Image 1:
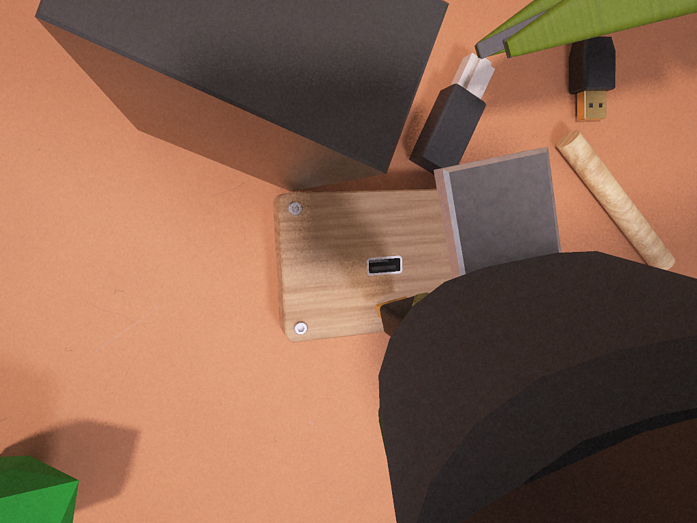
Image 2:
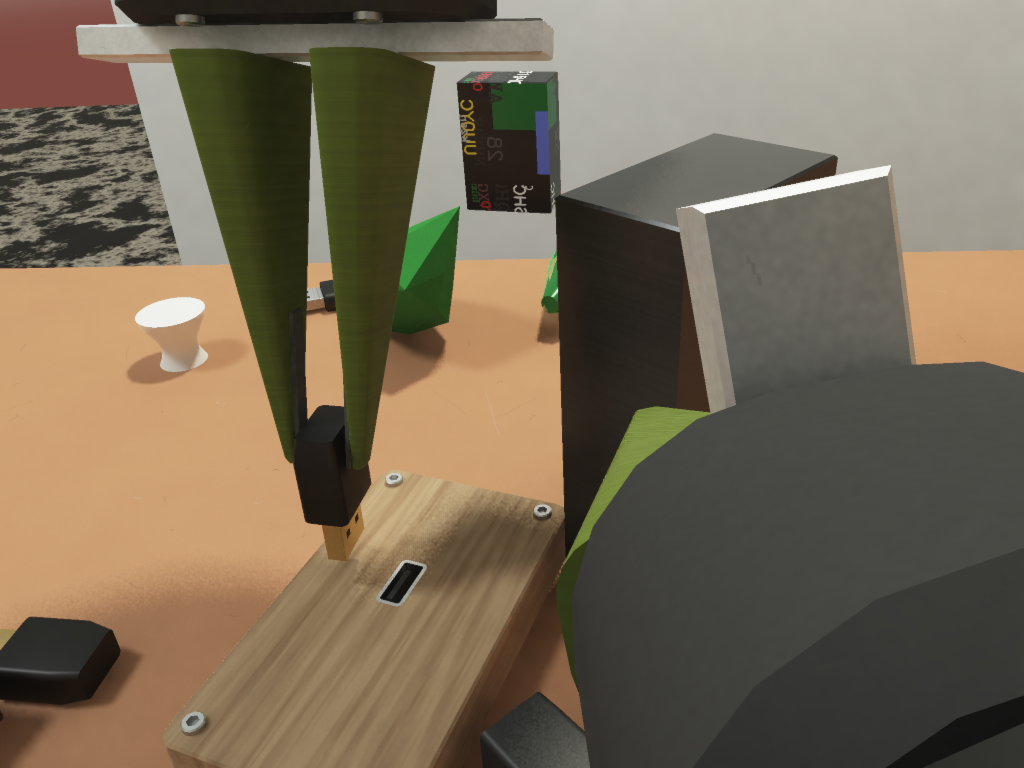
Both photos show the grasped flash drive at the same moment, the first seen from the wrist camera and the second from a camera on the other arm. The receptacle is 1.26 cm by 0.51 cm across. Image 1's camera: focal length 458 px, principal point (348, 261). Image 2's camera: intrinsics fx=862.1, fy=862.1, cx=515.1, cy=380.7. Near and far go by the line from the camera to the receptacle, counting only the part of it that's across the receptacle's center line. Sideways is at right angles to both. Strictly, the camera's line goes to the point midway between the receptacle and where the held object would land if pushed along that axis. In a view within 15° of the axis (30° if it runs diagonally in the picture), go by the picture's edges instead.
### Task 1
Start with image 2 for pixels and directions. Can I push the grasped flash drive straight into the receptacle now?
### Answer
Not yet. Turn the grasped flash drive 10 deg clockwise, as seen from its rear end. Shift the grasped flash drive 10.8 mm right and 8.8 mm to the near side. Then guide it straight in.
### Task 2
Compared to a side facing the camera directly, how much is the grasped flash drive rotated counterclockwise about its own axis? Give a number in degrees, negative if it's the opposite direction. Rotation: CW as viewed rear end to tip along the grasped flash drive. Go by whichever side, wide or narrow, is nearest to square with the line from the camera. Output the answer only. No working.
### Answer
-28
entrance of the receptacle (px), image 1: (384, 265)
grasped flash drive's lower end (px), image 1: (391, 306)
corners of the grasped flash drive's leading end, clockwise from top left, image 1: (375, 304), (405, 295), (407, 307), (377, 316)
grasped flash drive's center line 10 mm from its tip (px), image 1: (402, 312)
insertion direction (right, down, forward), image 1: [-0.29, -0.11, 0.95]
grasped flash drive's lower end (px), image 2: (346, 543)
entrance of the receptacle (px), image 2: (402, 582)
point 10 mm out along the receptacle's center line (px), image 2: (396, 550)
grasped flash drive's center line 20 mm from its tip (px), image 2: (334, 474)
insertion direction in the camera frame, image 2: [0.05, 0.85, 0.52]
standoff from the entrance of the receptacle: 7.5 mm
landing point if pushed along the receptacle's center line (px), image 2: (351, 567)
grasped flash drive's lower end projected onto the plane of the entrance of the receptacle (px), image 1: (384, 302)
